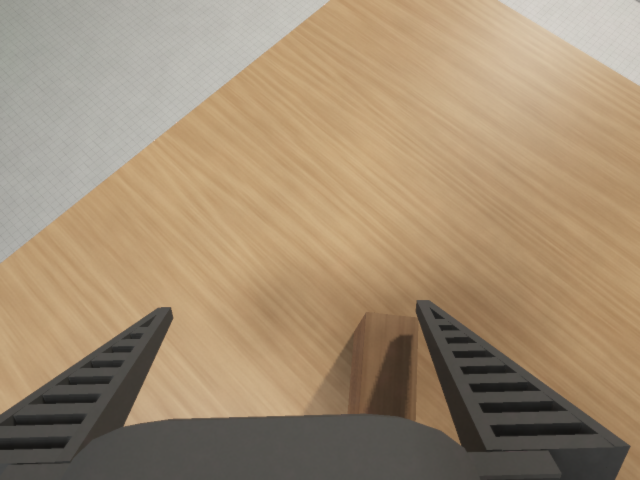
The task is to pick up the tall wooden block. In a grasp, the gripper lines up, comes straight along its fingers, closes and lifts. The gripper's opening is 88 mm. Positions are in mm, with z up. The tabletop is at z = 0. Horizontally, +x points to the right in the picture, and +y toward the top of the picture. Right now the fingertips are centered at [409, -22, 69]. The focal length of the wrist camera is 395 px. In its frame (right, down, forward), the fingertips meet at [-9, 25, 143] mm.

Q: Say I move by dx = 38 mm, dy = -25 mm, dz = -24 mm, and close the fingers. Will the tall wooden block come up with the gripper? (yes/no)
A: yes

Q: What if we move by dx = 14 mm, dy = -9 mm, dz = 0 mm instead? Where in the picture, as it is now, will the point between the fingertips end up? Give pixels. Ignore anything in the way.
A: [332, 333]

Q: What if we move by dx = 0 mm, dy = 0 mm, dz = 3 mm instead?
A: [293, 307]

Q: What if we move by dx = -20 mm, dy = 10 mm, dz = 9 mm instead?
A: [236, 275]
